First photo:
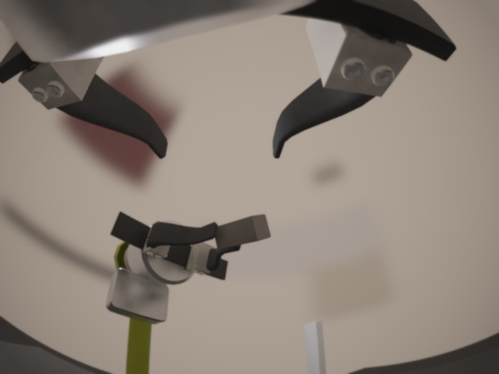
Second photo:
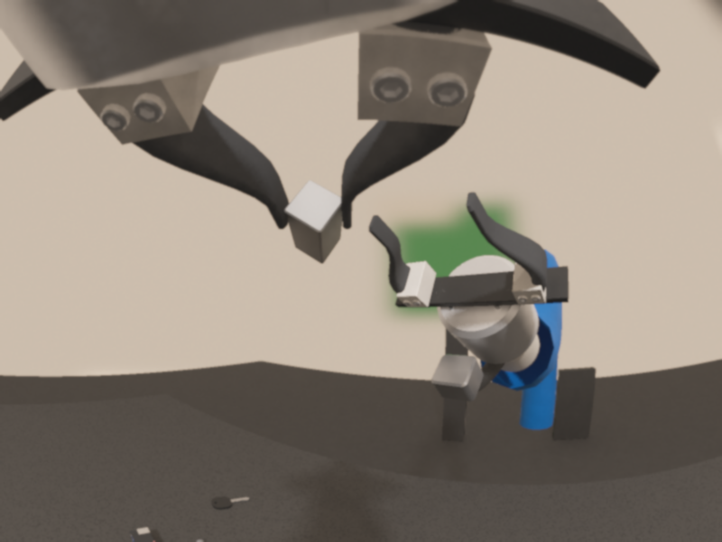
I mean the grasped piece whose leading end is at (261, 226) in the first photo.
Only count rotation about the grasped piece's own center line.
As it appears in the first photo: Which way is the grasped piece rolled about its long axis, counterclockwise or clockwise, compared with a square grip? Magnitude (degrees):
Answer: 31° counterclockwise
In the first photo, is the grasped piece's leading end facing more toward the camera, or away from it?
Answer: Toward
